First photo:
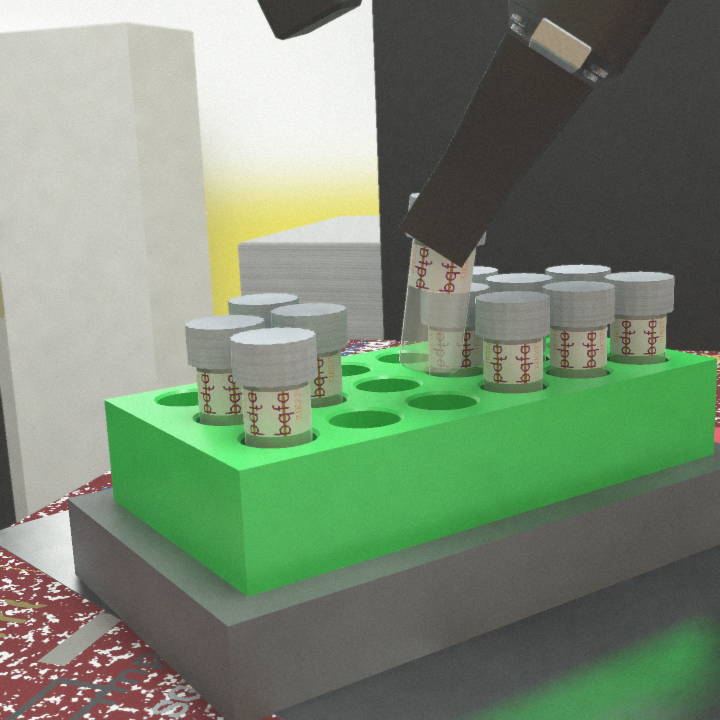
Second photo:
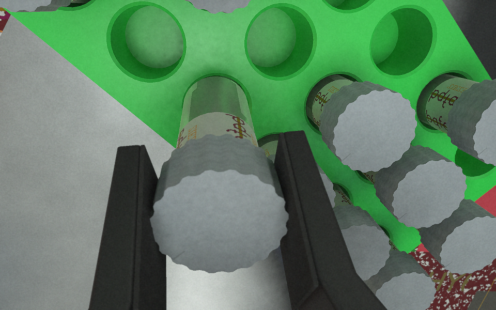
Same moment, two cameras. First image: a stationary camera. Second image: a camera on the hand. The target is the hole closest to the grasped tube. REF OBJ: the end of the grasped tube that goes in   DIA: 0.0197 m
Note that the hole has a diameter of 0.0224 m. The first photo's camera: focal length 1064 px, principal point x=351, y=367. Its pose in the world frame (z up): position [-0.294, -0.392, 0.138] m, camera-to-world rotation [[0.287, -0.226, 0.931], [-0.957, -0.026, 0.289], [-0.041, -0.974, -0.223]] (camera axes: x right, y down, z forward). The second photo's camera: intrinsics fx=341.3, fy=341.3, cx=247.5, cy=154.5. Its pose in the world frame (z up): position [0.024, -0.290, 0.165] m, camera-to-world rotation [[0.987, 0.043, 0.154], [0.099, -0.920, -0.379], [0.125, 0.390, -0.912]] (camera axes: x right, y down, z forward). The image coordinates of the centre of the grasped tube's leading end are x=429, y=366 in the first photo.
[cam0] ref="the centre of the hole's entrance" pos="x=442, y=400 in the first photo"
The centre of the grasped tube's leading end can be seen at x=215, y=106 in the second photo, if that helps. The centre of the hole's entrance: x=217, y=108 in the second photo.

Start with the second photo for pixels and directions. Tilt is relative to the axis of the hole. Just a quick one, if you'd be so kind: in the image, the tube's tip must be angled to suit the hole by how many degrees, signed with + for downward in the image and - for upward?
+8°
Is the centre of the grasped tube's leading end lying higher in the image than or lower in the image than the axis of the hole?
higher
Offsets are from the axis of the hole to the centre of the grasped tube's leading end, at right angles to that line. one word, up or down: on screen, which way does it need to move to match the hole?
down
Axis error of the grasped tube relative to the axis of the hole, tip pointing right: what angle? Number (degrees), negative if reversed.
2
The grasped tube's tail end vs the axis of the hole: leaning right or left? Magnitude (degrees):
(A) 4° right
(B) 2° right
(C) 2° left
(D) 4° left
C
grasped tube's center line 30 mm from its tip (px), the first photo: x=440, y=274
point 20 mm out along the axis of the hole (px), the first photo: x=440, y=339
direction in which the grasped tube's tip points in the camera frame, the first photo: [-0.10, 0.96, 0.28]
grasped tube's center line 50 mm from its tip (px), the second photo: x=220, y=213
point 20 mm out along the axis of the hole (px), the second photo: x=220, y=126
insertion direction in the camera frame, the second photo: [-0.13, -0.39, 0.91]
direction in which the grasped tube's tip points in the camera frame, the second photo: [-0.10, -0.52, 0.85]
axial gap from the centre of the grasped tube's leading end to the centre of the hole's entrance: 11.4 mm
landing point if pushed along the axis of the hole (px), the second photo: x=214, y=97
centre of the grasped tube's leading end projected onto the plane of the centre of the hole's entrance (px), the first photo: x=429, y=400
